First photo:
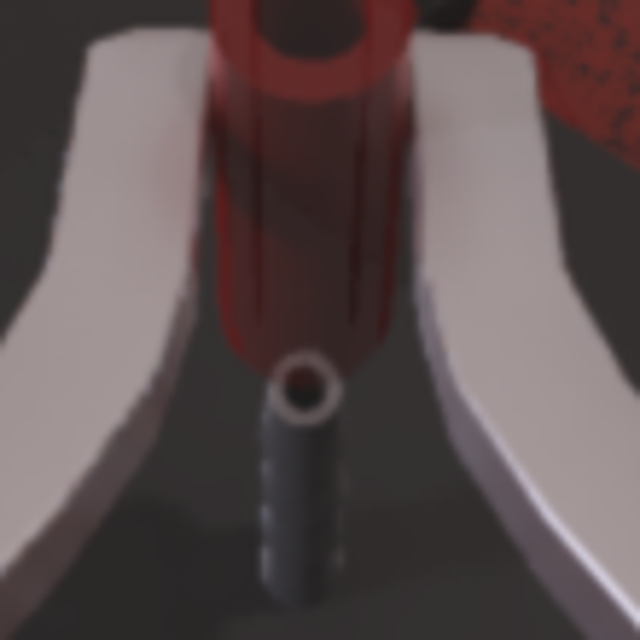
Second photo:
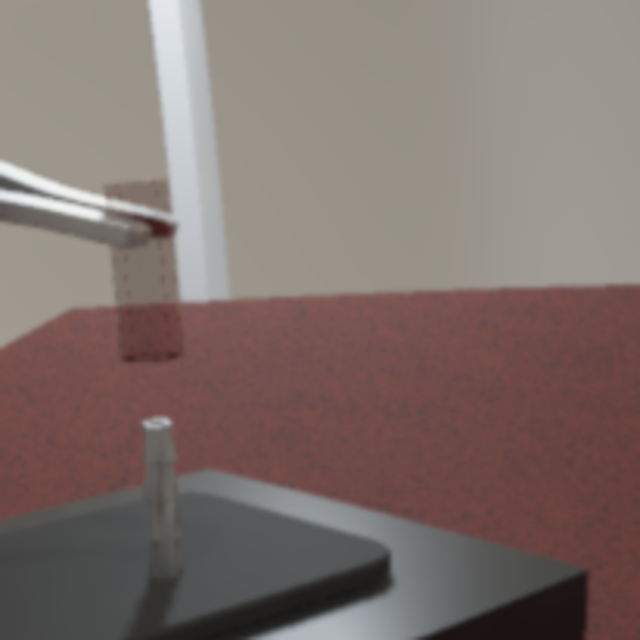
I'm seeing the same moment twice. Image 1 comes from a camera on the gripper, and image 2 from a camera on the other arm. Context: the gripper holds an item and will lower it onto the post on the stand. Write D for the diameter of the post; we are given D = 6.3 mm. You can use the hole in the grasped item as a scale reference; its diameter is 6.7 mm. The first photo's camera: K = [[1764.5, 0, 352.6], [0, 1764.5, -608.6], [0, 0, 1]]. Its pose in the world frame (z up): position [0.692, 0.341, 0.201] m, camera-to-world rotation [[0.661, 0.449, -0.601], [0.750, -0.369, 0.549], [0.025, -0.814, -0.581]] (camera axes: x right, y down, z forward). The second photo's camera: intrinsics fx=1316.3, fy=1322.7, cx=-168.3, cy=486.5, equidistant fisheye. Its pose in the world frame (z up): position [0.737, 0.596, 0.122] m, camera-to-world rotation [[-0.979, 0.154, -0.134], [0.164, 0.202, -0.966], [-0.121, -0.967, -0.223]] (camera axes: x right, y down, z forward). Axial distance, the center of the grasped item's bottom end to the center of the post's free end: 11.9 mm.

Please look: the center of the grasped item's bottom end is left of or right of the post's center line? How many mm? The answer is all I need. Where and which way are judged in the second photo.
0.0 mm
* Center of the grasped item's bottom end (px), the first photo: (306, 299)
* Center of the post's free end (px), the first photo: (304, 388)
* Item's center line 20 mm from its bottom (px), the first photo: (309, 123)
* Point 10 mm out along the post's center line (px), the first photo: (306, 314)
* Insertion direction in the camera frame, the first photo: [-0.02, 0.81, 0.58]
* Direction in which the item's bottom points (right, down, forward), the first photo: [-0.02, 0.81, 0.58]
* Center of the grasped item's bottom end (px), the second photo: (151, 357)
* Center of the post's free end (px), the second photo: (156, 422)
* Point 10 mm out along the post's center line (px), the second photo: (152, 367)
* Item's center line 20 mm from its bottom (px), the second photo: (142, 245)
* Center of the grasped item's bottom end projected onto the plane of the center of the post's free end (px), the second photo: (156, 422)
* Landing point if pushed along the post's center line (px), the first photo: (304, 388)
